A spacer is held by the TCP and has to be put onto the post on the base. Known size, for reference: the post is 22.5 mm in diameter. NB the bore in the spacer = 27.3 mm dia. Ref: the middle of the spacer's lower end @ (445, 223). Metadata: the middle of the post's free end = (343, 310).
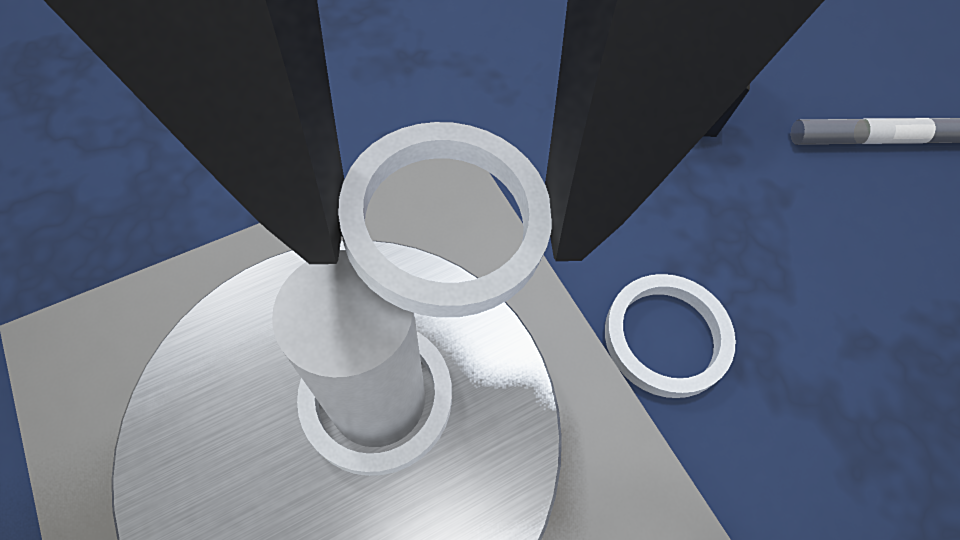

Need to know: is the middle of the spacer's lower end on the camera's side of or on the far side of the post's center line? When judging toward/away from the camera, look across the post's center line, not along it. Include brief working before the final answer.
Bottom at (445, 223), post at (343, 310)
Gap along the axis ≈ 1.5 mm
Pushed straight on, it lands at (445, 228)
Its miss has a component of 64.0 px away from the camera
Scale that way ≈ 5.25 px/mm
Offset = 64.0 / 5.25 = 12.2 mm
=> Far side
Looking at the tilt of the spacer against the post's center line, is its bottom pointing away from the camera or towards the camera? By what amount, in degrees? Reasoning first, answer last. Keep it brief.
If it were straight, the spacer would be seen about 32° from end-on
It's seen about 30° from end-on
Its back end leans 32 - 30 = 2° towards the camera, so its bottom points away from the camera
=> Away, 2°
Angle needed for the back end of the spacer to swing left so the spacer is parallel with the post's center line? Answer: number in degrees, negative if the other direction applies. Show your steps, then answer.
Bottom at (445, 223)
10 mm back along its center line: (449, 191)
If it were straight, that would be at (444, 189)
The difference has a component of 4.1 px right
At about 6.31 px/mm, that's 4.1 / 6.31 = 0.6 mm
Its back end leans asin(0.6 / 10) = 3° that way, so its bottom points left
=> 3
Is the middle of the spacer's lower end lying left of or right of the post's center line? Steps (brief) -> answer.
Bottom at (445, 223), post at (343, 310)
Gap along the axis ≈ 1.5 mm
Pushed straight on, it lands at (445, 228)
Its miss has a component of 114.4 px right
Scale that way ≈ 6.01 px/mm
Offset = 114.4 / 6.01 = 19.0 mm
=> Right
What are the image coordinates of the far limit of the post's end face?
(336, 250)
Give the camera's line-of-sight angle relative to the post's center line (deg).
26°
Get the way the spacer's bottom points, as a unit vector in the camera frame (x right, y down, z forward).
[-0.11, 0.43, 0.89]
